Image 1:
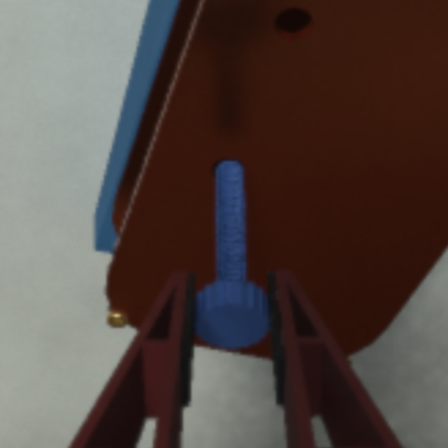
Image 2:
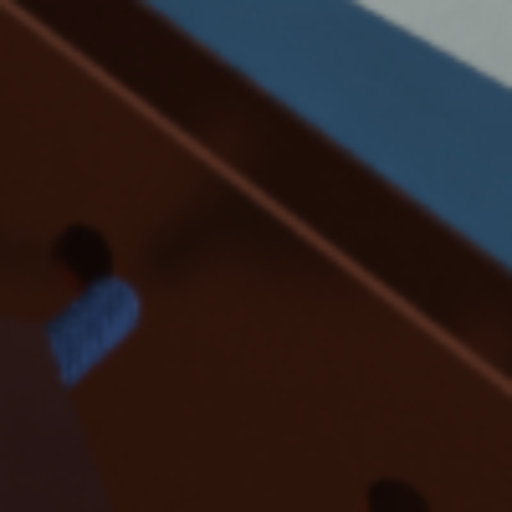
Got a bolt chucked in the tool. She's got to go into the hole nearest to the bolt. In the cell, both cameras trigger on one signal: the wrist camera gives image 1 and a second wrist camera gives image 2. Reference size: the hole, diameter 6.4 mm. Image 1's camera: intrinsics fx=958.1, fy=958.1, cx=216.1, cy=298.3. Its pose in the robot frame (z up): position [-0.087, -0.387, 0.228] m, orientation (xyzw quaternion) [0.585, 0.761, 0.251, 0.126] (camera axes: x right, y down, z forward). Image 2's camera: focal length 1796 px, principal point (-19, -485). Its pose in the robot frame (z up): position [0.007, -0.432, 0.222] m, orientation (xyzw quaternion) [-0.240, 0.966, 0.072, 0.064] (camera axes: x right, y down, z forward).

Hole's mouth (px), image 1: (228, 170)
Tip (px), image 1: (229, 169)
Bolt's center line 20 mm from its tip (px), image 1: (230, 251)
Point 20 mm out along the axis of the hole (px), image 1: (229, 247)
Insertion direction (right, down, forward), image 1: [0.00, -0.78, 0.63]
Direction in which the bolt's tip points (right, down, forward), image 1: [0.00, -0.78, 0.63]
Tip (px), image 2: (114, 305)
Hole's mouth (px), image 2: (82, 258)
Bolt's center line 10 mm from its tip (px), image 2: (70, 344)
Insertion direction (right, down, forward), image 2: [0.44, 0.06, 0.89]
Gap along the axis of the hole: 0.6 cm
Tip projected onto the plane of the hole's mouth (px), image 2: (138, 283)
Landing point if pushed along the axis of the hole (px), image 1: (229, 147)
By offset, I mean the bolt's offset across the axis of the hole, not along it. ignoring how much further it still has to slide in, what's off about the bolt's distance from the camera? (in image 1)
it's too close
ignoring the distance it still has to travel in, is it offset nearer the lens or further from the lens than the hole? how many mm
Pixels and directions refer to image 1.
nearer the lens, 6 mm
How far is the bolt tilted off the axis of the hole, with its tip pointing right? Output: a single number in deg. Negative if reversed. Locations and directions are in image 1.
0
